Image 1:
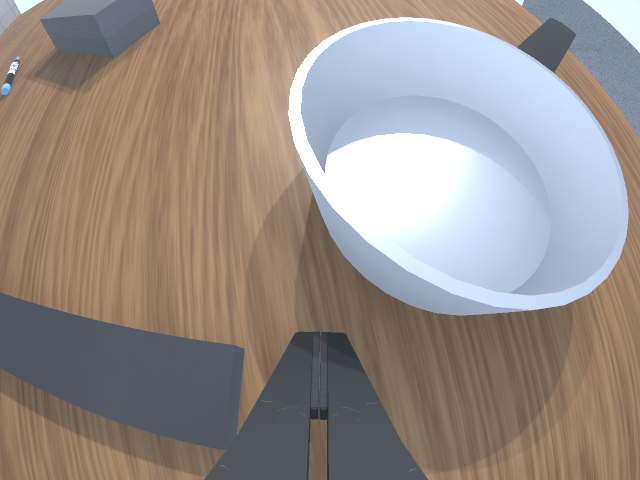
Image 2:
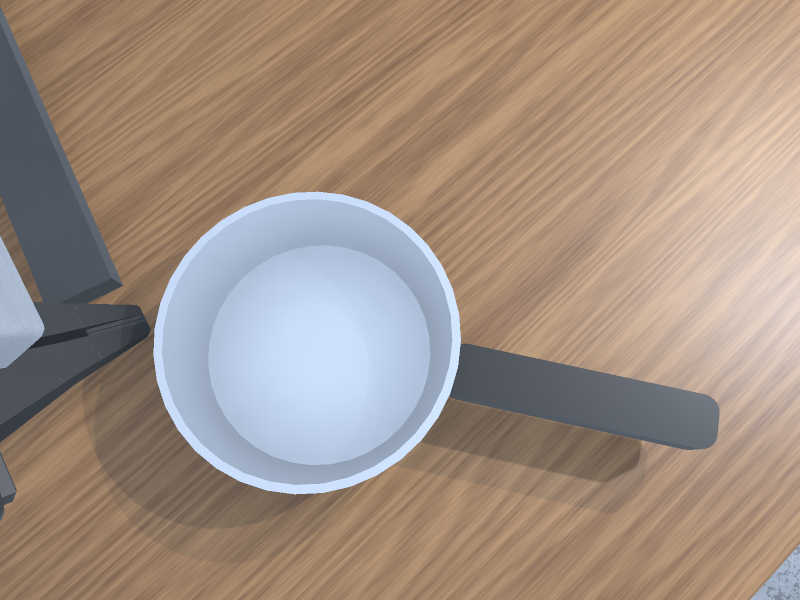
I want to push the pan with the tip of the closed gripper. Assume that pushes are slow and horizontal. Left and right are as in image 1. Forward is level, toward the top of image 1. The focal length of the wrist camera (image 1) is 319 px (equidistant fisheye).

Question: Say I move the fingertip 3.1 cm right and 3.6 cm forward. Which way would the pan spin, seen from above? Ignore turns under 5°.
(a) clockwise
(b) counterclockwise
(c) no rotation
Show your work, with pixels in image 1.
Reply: The push goes from (320, 337) to (410, 228).
In image 1, it goes mostly up.
The center of mass is at (469, 150). Projected to the push's height, it's at (464, 159).
The push's line passes through the center of mass.
Pushing up, through the center of mass, slides it with almost no turn.
Answer: c

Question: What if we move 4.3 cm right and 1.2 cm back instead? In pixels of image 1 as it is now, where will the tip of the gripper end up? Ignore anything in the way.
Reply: (458, 369)

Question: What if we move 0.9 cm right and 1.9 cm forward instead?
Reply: (349, 278)

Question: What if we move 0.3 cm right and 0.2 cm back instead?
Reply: (330, 344)

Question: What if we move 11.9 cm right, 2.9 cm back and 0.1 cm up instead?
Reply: (618, 376)
